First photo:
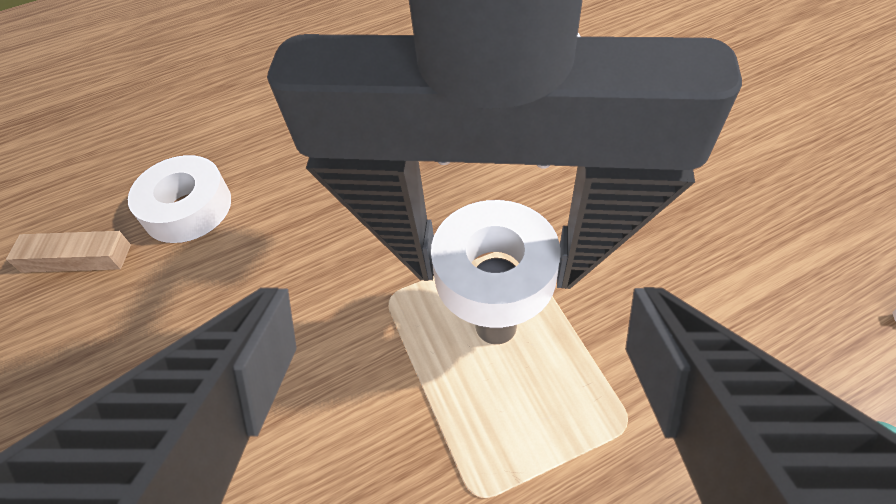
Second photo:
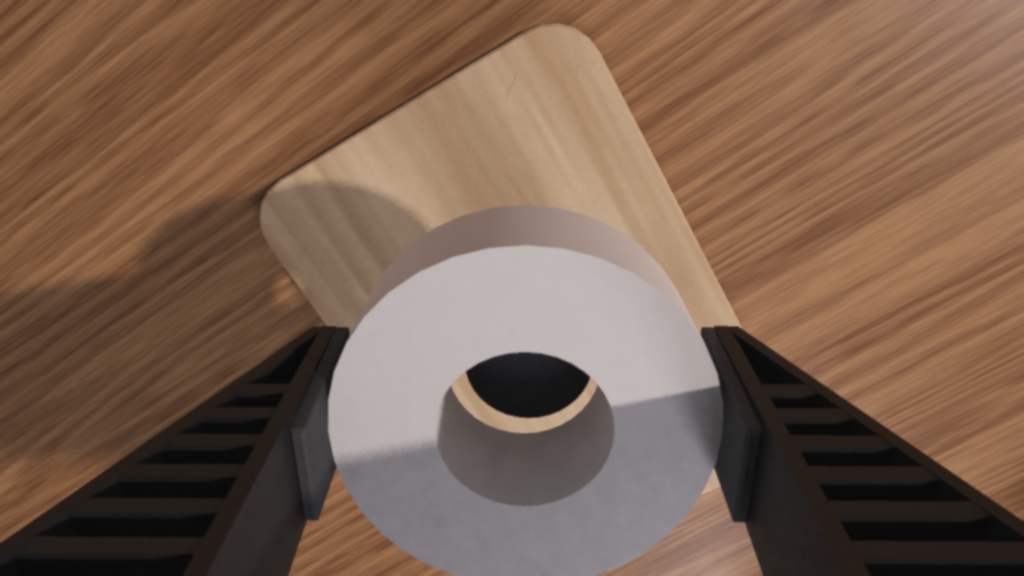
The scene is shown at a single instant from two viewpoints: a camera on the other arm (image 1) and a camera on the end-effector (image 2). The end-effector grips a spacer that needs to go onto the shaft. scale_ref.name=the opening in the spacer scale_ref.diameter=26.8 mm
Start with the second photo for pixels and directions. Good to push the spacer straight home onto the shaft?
Yes. It's lined up and straight, so guide it straight on.
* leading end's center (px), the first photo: (494, 274)
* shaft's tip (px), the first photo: (496, 276)
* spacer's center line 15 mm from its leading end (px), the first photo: (495, 256)
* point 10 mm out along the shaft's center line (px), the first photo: (496, 264)
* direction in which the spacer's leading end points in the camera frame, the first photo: [0.06, 0.59, 0.81]
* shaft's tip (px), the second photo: (528, 362)
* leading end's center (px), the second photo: (524, 367)
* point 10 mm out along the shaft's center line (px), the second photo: (529, 390)
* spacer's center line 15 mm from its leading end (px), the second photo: (524, 412)
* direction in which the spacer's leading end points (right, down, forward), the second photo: [0.01, -0.36, 0.93]
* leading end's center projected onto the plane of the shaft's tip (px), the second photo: (524, 362)
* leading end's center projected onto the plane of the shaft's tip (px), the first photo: (494, 276)
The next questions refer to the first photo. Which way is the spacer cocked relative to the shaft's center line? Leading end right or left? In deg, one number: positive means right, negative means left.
0
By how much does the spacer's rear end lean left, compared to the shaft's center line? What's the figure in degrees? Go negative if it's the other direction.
0
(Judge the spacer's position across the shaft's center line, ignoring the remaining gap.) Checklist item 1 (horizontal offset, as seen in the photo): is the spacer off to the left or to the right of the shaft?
Left
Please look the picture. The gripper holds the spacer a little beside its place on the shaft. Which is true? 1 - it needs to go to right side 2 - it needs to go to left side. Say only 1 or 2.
1
